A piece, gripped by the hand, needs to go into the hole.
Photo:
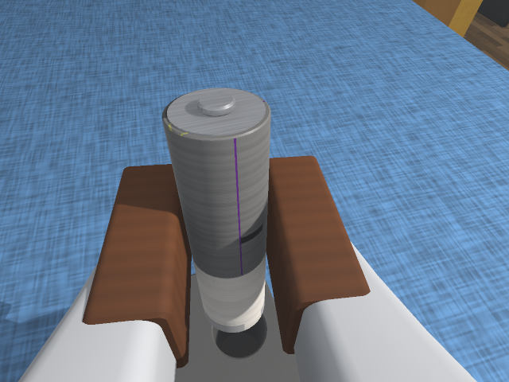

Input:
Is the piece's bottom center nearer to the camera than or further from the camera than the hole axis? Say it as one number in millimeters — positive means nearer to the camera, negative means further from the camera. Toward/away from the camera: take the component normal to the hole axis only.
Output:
2

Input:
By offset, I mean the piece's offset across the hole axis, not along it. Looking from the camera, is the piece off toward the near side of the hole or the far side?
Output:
Near side

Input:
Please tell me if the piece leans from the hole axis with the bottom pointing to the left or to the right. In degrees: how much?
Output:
Right, 1°

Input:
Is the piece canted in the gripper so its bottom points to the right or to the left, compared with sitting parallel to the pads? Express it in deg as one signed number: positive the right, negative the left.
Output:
1

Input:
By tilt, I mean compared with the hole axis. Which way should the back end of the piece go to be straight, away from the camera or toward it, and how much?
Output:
Toward the camera, 10 degrees.

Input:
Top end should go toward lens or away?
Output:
toward

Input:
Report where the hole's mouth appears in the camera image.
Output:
[239, 328]

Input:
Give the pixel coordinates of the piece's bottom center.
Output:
[234, 303]

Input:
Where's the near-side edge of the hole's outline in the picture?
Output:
[240, 357]

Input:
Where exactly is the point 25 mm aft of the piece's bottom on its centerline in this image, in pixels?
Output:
[228, 233]

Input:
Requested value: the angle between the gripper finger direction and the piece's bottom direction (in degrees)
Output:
92°

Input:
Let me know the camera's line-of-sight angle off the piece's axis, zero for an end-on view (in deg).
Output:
29°

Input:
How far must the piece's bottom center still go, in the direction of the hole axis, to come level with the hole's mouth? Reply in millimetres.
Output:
28 mm

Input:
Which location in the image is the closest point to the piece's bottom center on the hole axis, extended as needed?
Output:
[238, 294]

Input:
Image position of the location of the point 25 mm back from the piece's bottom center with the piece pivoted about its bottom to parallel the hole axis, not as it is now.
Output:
[231, 253]

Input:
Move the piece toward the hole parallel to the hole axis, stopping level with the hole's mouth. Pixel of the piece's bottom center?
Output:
[236, 336]
